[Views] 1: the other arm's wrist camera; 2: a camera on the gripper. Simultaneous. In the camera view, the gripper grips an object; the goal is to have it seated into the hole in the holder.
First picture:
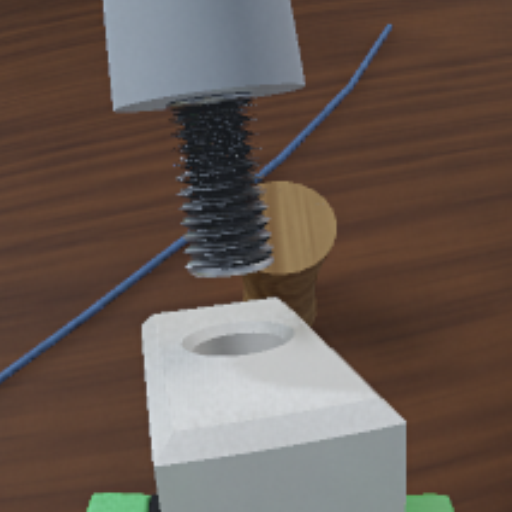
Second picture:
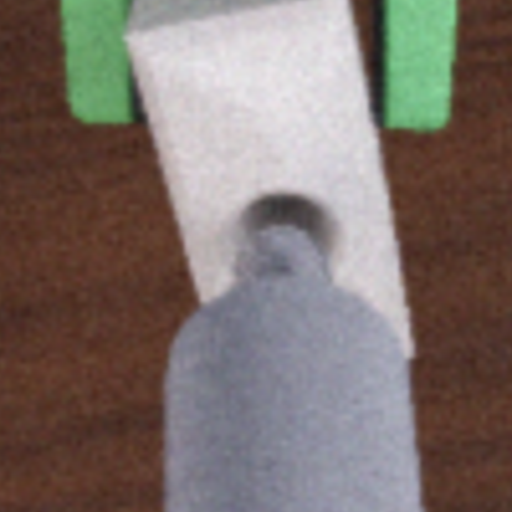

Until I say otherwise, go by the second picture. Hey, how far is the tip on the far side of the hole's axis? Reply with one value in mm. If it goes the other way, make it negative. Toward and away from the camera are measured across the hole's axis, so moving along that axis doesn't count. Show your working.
The second picture: tip at (281, 268), hole at (282, 245)
The first picture: tip at (231, 267), hole at (238, 337)
Let g be the gap along the axis, d the offset away from the second picture's camera, and s the offset to the right in the second picture
s ≈ -0.1 mm
In the second picture it looks 2.3 mm out along the axis: 0.5 g + 0.87 d = 2.3
In the first picture it looks 7.7 mm out along the axis: 0.96 g + 0.29 d + 0.01 s = 7.7
Solving: g = 8.7 mm, d = -2.4 mm
So: -2.4
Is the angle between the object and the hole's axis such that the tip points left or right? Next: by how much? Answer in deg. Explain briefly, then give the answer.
Tip at (281, 268)
30 mm back along its center line: (291, 459)
If it were straight, that would be at (284, 460)
The difference has a component of 6.6 px right
At about 12.39 px/mm, that's 6.6 / 12.39 = 0.5 mm
Its back end leans asin(0.5 / 30) = 1° that way, so its tip points left
So: Left, 1°
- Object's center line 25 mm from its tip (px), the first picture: (201, 41)
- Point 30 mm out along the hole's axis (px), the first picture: (209, 77)
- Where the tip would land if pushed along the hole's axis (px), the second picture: (280, 225)
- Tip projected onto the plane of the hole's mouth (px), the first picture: (238, 343)
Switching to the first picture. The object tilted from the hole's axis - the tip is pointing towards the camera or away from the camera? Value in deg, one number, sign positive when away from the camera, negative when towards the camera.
0
